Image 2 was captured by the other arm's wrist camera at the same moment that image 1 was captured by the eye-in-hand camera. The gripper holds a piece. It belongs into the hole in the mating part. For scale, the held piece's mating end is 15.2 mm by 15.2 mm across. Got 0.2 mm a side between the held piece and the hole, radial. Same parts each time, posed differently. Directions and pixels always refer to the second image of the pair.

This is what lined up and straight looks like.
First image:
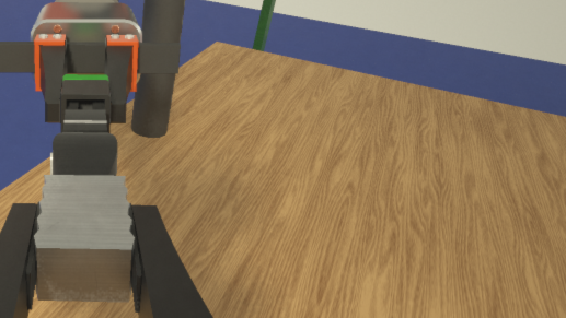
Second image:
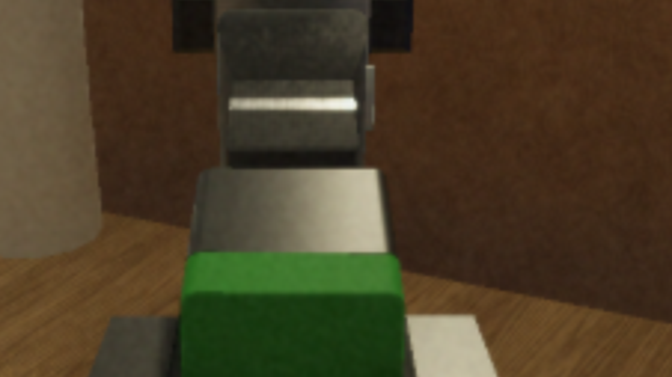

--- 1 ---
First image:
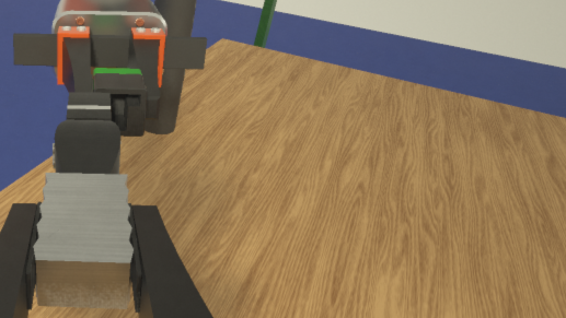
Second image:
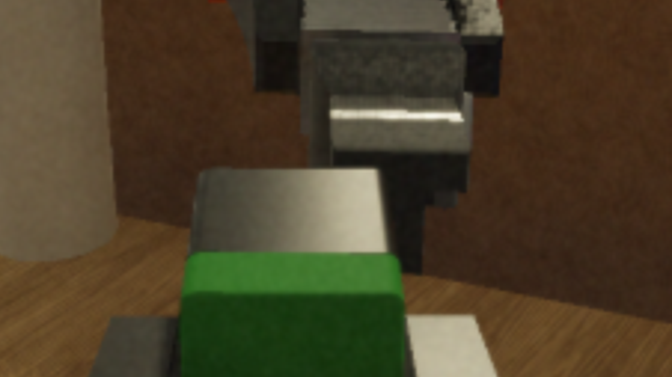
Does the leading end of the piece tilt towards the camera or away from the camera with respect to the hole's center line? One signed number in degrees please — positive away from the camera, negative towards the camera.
-6
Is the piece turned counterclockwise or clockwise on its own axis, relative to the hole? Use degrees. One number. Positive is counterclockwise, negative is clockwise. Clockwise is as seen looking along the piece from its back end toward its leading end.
1
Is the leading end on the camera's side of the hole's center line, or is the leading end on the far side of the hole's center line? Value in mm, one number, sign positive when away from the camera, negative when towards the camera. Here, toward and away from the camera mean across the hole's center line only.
-1.6
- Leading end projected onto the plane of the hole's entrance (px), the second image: [401, 230]

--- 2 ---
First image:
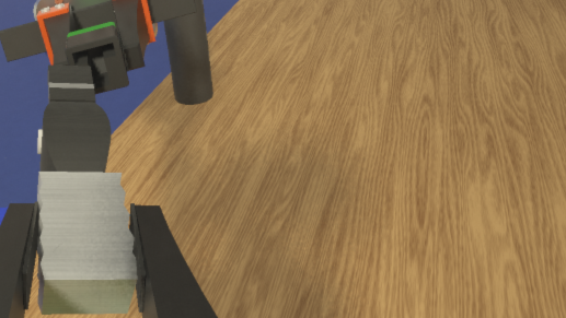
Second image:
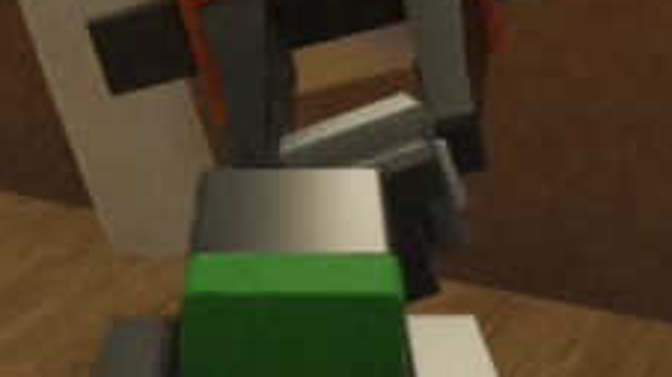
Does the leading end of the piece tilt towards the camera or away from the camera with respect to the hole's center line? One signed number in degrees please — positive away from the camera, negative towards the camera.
-19
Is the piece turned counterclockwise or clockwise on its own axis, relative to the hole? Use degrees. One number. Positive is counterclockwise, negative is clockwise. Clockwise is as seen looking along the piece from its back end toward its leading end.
-20
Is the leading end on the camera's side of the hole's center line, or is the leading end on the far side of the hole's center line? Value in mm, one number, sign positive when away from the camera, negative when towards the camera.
2.0
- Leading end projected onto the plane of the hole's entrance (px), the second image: [398, 260]
